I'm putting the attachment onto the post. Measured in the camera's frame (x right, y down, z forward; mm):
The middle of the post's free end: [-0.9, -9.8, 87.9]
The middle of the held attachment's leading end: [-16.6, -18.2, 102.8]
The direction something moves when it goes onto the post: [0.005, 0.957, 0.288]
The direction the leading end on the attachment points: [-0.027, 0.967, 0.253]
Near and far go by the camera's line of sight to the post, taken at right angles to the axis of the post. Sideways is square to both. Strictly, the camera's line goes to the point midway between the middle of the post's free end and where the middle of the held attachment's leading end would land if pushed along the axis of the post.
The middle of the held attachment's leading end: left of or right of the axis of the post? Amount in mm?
left, 14.1 mm
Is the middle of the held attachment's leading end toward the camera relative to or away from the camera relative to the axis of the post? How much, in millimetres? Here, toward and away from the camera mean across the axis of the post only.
away, 18.1 mm
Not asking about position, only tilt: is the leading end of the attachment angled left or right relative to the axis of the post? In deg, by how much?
left, 2.0°
